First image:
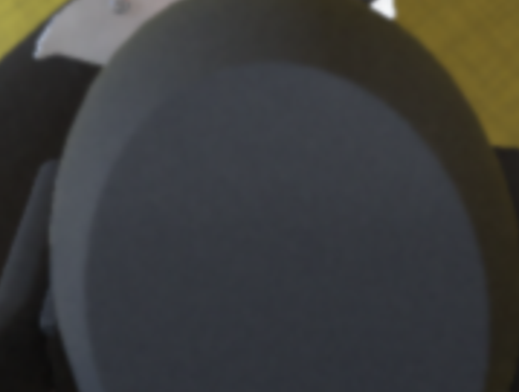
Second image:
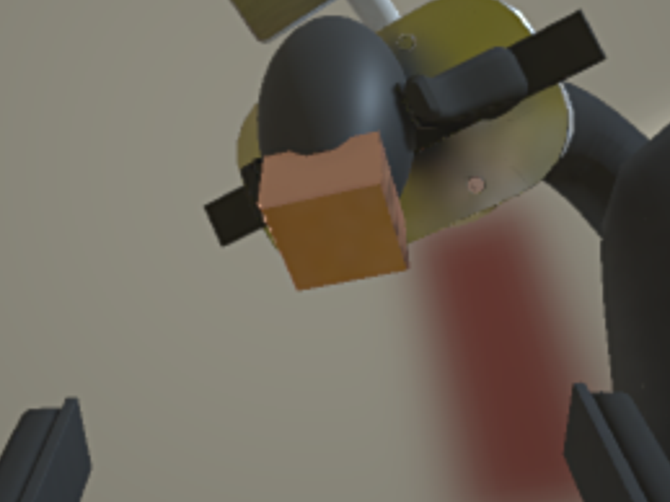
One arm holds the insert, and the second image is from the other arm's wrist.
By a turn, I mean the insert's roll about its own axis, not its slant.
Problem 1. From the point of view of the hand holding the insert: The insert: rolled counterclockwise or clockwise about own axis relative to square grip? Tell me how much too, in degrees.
Counterclockwise, 17°
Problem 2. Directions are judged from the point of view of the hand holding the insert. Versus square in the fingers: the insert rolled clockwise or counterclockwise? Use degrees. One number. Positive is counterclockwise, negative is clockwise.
17
